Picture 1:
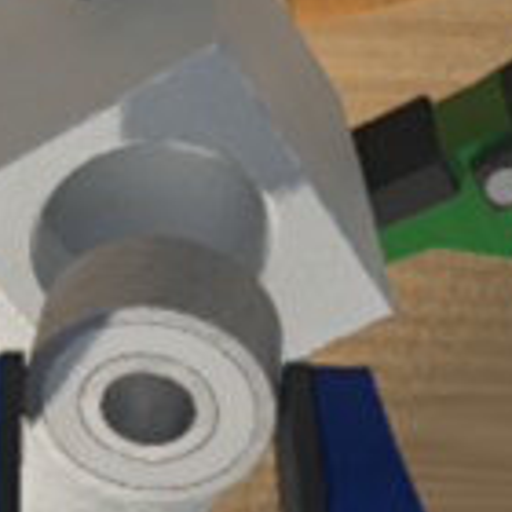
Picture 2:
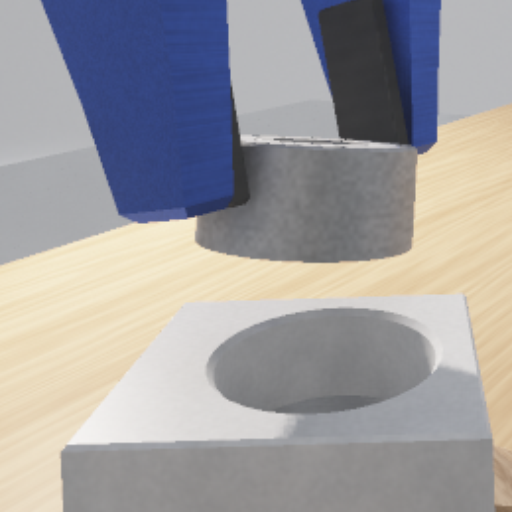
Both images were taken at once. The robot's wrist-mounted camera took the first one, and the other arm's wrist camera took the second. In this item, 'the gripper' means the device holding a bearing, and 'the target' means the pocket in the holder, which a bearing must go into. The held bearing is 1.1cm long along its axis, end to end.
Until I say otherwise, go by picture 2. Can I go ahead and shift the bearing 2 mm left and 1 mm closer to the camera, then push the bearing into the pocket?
No. That move goes the wrong way. Swing the bearing's rear end 6 deg left and 6 deg closer to the camera, pivoting on its leading end. Shift the bearing 2 mm right and 1 mm closer to the camera. Then slide it straight in.
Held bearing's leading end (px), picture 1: (160, 337)
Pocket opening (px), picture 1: (154, 246)
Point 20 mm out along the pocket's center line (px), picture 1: (163, 375)
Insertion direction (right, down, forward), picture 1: [0.01, -0.63, 0.78]
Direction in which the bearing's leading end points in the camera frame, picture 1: [0.16, -0.62, 0.77]
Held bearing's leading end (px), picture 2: (305, 240)
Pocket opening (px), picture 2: (326, 352)
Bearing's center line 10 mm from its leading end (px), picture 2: (312, 146)
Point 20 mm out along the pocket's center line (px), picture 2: (319, 164)
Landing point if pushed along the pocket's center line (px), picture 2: (309, 348)
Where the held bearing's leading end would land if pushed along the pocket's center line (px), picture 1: (154, 265)
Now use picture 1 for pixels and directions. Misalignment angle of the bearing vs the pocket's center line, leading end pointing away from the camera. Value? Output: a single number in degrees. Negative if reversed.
1
